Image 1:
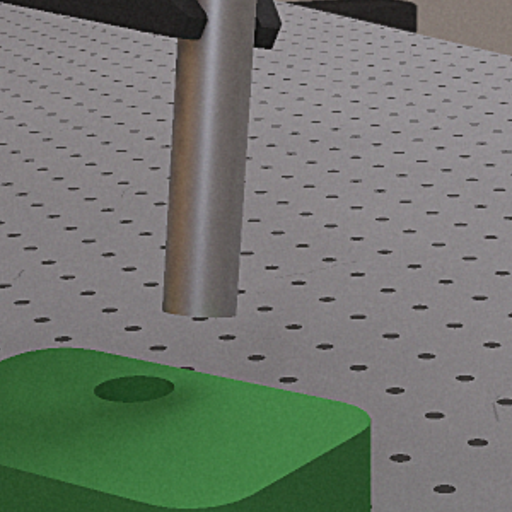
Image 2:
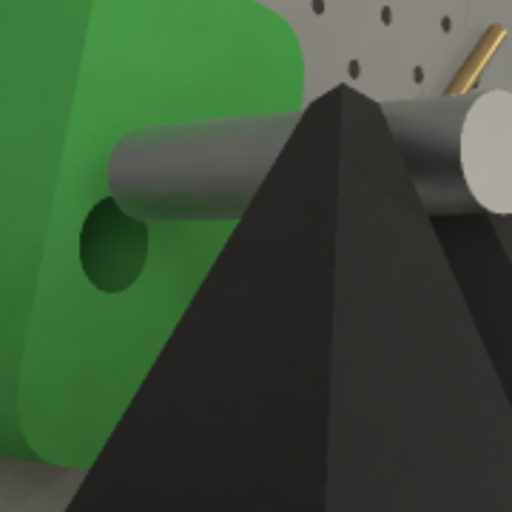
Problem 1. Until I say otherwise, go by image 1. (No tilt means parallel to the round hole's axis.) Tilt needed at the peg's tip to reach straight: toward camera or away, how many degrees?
Away, 10°
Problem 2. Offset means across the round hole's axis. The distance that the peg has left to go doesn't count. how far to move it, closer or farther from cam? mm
closer, 1.6 mm
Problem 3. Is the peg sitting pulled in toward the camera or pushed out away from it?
Pushed out away from the camera, 1.6 mm.
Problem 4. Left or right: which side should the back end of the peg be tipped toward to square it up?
Left
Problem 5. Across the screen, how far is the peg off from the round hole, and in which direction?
11.0 mm to the right
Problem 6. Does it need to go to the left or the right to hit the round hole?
left
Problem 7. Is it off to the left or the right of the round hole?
right
